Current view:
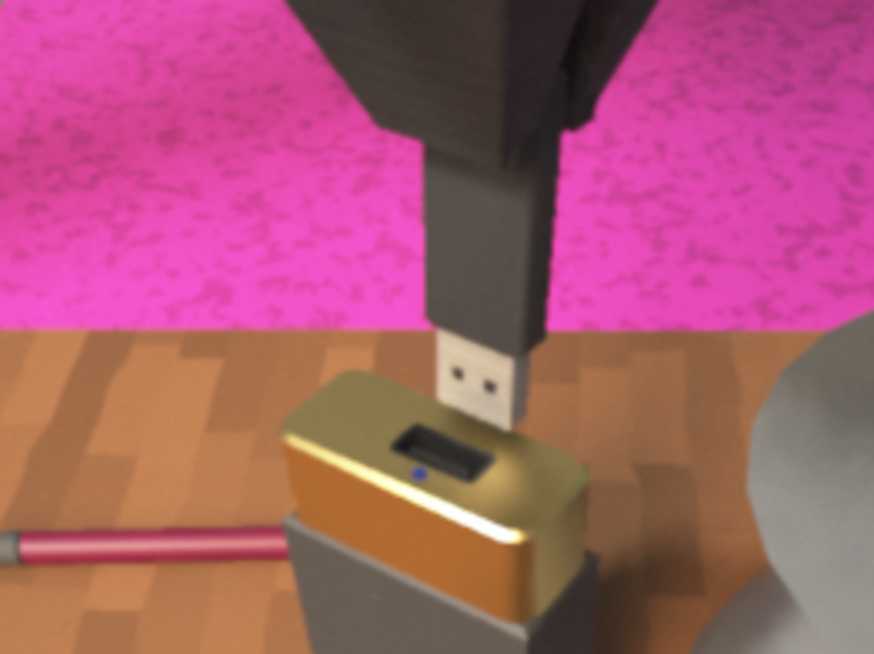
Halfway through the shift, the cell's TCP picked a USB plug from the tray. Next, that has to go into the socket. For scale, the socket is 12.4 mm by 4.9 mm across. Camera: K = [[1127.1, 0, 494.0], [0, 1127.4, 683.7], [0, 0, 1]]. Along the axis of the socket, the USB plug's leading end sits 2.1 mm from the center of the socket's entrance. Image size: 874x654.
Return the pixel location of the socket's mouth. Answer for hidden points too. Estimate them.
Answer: (442, 453)
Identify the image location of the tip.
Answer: (481, 408)
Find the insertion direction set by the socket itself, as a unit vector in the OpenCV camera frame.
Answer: [0.02, 0.62, 0.78]
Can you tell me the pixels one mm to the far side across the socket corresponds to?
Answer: 4.8
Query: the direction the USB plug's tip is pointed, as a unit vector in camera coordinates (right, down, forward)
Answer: [-0.04, 0.66, 0.75]
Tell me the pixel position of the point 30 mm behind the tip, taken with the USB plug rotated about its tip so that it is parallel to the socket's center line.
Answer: (474, 199)
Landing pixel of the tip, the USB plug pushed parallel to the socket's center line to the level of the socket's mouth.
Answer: (482, 420)
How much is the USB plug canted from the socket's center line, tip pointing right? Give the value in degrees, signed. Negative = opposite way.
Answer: -4
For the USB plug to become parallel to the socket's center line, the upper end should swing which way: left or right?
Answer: Left
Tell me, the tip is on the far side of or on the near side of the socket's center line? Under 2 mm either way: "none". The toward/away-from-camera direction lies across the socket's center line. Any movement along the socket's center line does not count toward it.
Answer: Far side
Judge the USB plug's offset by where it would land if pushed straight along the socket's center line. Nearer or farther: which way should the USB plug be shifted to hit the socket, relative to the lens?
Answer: Nearer
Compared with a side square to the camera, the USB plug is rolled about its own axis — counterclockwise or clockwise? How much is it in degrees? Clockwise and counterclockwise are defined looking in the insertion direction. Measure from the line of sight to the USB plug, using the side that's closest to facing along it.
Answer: Clockwise, 33 degrees
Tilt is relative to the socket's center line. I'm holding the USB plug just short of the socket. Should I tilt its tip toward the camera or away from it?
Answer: Away from the camera.
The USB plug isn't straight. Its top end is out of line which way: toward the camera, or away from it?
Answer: away
